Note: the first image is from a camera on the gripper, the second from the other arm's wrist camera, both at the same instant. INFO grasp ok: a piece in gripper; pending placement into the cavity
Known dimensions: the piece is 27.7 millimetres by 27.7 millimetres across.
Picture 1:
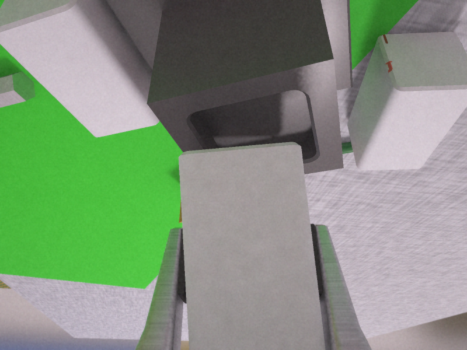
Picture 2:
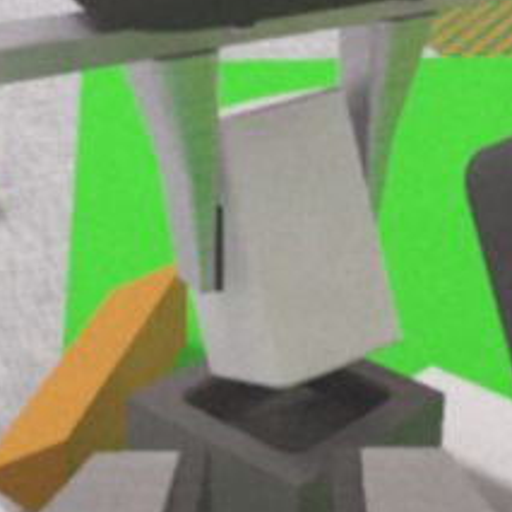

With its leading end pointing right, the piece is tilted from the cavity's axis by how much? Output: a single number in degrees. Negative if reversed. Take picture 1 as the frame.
-3.3
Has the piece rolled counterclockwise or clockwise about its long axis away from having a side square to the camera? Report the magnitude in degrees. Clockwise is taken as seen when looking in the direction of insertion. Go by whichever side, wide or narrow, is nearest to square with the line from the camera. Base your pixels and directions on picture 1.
0.4 degrees clockwise
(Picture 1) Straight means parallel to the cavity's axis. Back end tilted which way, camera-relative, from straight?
Away from the camera.
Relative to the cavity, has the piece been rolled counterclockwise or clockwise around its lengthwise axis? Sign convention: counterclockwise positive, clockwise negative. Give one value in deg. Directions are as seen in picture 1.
-14.7
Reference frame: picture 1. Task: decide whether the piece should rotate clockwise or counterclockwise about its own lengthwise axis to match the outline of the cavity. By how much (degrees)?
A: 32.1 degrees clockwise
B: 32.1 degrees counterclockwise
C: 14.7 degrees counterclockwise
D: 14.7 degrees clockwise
C
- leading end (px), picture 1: (239, 159)
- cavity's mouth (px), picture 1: (257, 139)
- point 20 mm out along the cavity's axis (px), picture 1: (260, 208)
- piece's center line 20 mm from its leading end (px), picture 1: (246, 238)
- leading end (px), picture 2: (306, 359)
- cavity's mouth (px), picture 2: (287, 394)
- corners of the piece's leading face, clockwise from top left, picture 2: (213, 376), (325, 333), (401, 342), (284, 389)
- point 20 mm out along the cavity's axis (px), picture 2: (289, 296)
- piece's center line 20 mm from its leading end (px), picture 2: (280, 255)
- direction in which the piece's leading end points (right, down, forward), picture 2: [0.23, 0.97, 0.09]
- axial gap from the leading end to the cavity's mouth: 5.5 mm
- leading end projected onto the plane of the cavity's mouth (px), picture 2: (305, 385)
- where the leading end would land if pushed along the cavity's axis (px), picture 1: (239, 142)
